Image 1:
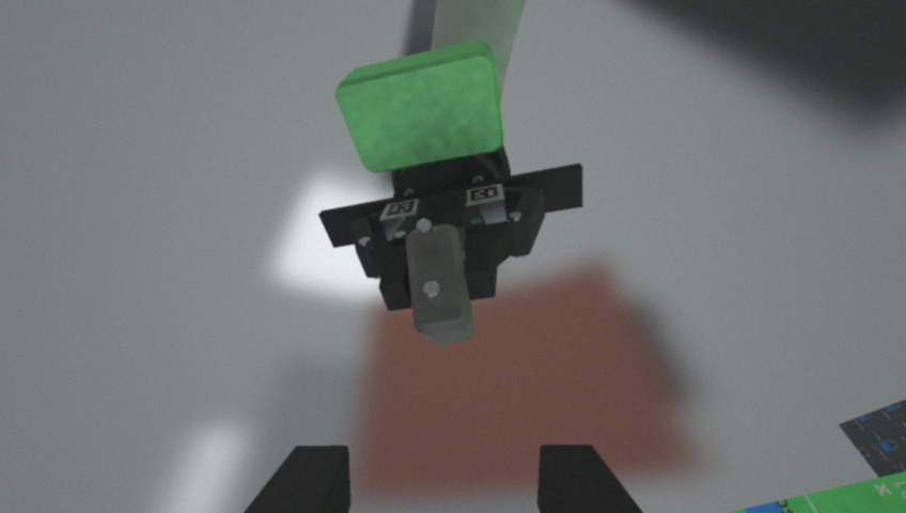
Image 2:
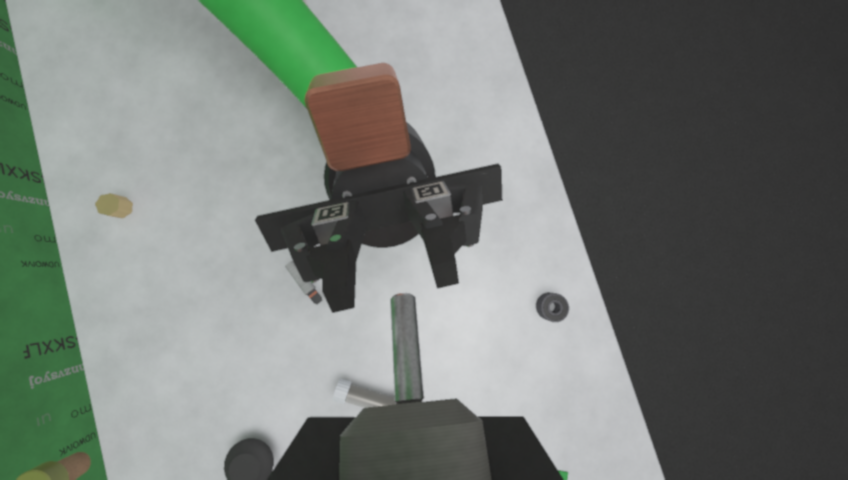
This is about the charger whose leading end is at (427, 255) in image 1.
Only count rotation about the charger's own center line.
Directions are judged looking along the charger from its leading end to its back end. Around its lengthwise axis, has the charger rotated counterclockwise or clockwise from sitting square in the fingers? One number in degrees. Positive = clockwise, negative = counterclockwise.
-3
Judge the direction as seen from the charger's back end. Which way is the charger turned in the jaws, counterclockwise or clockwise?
clockwise
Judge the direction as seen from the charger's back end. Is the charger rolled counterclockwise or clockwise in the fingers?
clockwise
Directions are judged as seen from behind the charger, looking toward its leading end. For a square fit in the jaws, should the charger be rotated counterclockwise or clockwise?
counterclockwise
